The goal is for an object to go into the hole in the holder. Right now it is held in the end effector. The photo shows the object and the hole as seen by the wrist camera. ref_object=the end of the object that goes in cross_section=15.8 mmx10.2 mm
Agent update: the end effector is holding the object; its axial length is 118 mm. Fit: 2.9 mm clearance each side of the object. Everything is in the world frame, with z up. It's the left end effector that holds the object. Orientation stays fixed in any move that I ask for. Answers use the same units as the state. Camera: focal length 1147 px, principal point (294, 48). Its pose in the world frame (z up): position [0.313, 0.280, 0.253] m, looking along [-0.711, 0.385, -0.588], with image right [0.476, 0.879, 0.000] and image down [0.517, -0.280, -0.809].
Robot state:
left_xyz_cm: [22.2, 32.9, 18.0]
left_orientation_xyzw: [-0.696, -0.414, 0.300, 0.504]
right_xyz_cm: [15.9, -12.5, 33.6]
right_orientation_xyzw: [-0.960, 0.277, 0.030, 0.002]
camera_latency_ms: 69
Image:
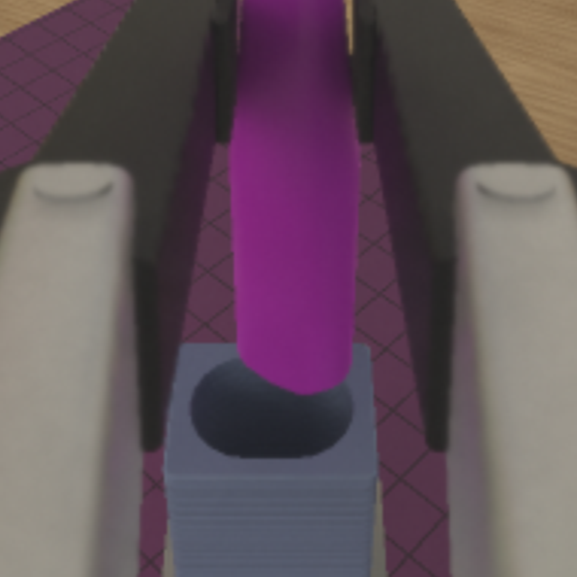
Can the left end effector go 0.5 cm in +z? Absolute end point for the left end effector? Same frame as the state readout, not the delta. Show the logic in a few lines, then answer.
Now at [22.2, 32.9, 18.0]
Move by [0.0, 0.0, 0.5]
x: 22.2 + 0.0 = 22.2
y: 32.9 + 0.0 = 32.9
z: 18.0 + 0.5 = 18.5
=> [22.2, 32.9, 18.5]
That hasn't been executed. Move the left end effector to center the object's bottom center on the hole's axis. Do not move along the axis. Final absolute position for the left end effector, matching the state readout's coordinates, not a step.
[22.5, 32.4, 18.0]
